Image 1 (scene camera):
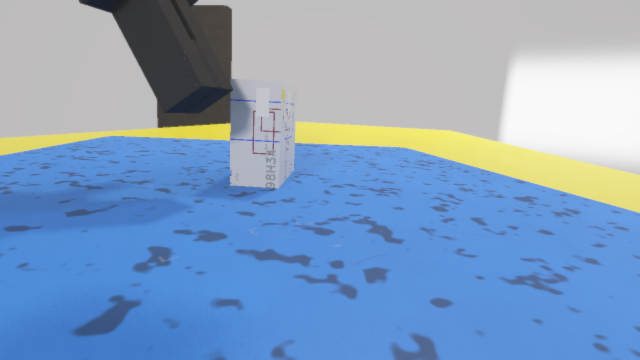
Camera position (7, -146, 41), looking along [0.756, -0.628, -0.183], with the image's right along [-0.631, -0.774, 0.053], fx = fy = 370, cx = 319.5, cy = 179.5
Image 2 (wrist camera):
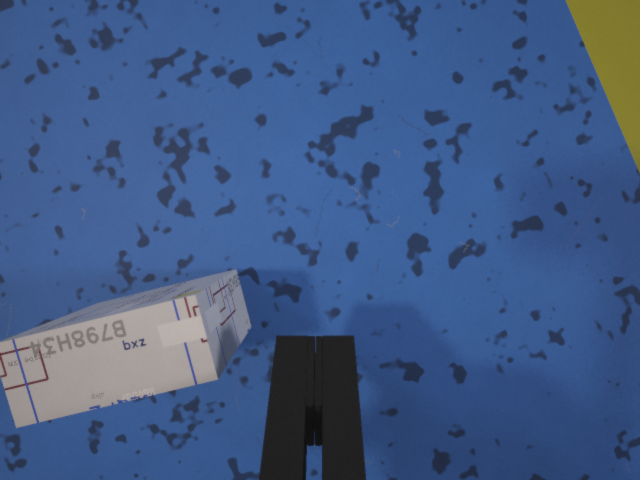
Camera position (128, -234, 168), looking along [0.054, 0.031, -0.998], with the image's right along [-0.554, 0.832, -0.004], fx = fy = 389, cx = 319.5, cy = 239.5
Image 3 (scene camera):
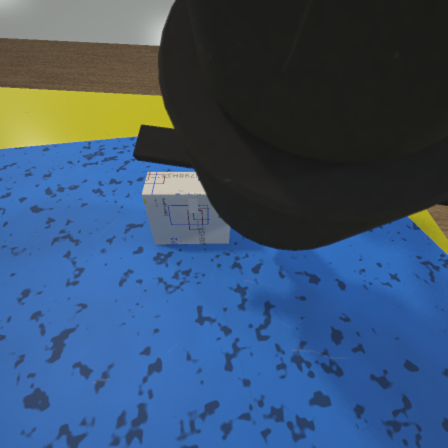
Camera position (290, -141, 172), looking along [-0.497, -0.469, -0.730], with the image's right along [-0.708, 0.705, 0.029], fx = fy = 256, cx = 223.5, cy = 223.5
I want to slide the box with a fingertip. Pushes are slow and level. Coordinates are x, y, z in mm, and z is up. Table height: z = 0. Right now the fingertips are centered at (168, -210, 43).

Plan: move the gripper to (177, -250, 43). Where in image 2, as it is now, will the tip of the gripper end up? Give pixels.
(197, 312)

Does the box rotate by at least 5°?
Yes.

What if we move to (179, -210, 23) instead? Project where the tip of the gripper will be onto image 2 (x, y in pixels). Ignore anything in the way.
(299, 361)

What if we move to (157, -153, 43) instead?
(478, 423)
